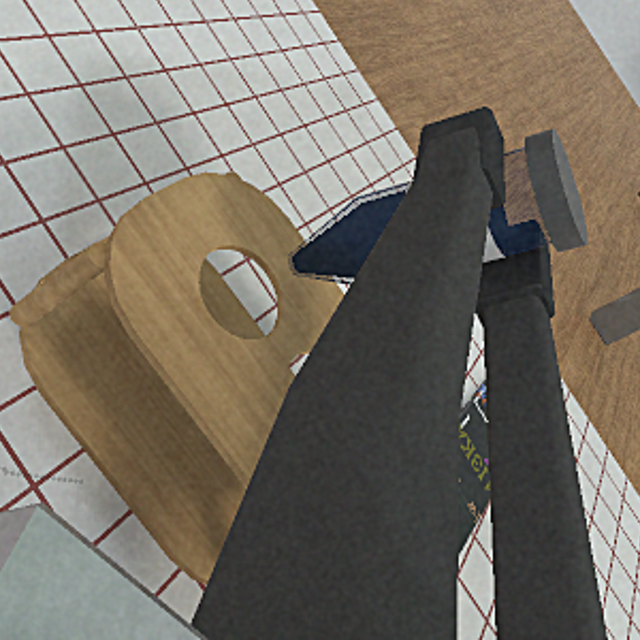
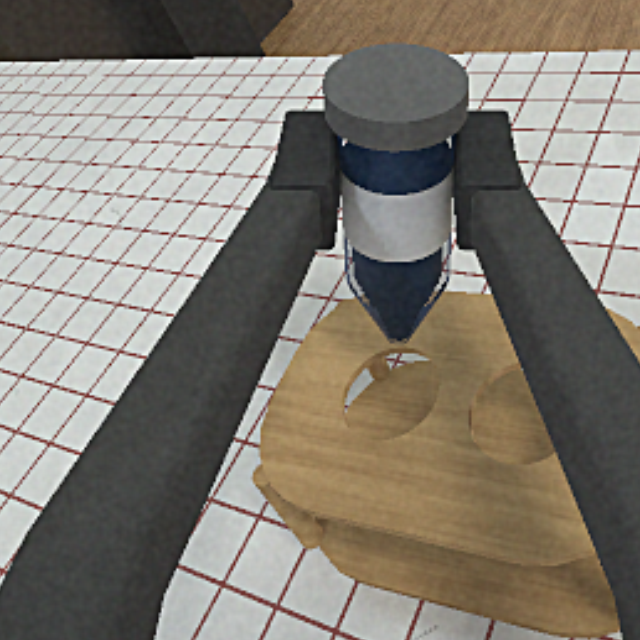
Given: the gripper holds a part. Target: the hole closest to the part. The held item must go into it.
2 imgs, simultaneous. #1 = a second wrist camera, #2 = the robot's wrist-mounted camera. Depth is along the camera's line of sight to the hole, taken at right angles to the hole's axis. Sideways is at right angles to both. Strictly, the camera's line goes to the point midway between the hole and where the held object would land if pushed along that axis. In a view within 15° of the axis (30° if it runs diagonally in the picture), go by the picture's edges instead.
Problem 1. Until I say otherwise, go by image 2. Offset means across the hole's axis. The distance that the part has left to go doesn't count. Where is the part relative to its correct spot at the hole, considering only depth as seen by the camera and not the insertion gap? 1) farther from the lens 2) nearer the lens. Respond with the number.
1

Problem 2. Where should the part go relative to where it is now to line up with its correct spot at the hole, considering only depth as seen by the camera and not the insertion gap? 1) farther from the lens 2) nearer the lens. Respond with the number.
2

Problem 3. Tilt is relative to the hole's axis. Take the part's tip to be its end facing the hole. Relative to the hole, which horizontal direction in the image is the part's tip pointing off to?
Left

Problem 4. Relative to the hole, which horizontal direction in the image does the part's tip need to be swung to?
Right

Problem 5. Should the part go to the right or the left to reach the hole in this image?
The left
